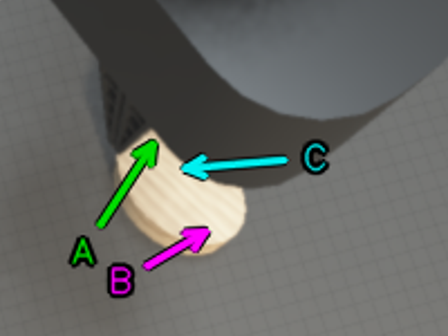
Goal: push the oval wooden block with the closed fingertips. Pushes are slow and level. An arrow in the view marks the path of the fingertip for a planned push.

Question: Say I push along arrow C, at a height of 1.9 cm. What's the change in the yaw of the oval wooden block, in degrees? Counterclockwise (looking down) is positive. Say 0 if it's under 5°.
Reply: 12
